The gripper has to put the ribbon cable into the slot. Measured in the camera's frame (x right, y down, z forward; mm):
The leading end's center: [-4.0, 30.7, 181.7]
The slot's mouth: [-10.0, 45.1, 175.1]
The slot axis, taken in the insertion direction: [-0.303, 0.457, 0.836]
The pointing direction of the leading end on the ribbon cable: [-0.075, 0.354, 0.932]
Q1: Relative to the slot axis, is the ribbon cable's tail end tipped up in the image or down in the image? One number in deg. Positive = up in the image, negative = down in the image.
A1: -8

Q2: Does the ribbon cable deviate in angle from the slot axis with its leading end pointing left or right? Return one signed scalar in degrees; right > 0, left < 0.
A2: 13

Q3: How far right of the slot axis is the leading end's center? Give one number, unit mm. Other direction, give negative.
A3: 5.3

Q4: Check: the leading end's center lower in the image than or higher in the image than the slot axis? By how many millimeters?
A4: higher, 15.7 mm
